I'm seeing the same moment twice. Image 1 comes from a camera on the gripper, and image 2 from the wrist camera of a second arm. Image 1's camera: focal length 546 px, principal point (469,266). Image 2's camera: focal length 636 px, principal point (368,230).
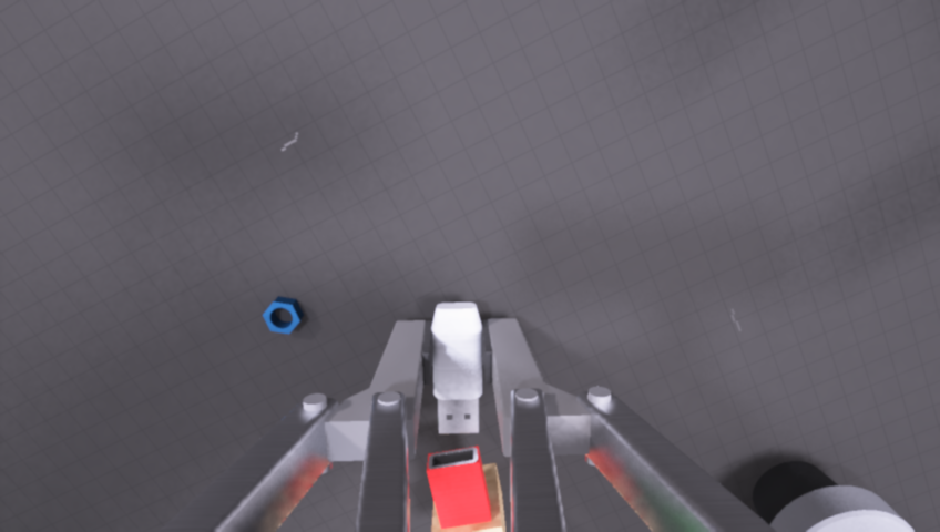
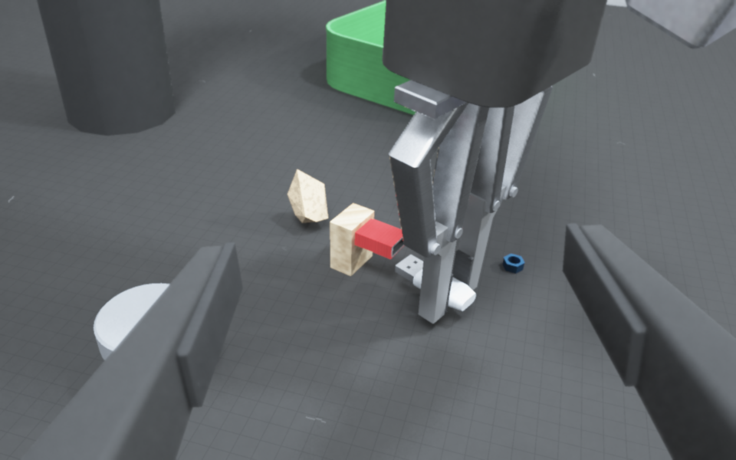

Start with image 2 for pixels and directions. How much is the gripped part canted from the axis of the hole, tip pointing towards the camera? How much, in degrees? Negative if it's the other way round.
-6
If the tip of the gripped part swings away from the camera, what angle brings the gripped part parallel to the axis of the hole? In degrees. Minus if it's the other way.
-6
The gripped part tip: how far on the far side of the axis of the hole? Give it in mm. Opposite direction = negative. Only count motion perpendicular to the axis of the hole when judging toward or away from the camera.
3.0
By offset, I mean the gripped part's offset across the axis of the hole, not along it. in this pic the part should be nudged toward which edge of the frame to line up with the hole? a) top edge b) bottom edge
a
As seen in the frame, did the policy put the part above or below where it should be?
Below
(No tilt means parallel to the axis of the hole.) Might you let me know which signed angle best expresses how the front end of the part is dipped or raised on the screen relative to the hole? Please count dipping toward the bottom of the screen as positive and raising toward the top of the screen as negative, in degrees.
-8°
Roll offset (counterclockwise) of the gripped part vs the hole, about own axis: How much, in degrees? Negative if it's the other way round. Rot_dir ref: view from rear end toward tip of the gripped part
1
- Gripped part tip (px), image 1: (458,429)
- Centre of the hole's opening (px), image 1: (453,458)
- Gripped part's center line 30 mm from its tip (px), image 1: (457,337)
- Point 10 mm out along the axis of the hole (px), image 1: (446,429)
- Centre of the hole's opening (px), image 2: (398,245)
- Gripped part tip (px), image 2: (402,262)
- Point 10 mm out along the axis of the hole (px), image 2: (416,252)
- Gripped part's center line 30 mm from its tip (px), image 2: (452,292)
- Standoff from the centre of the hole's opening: 4.1 mm
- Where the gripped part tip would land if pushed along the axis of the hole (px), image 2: (395,260)
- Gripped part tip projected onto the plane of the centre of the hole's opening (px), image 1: (461,441)
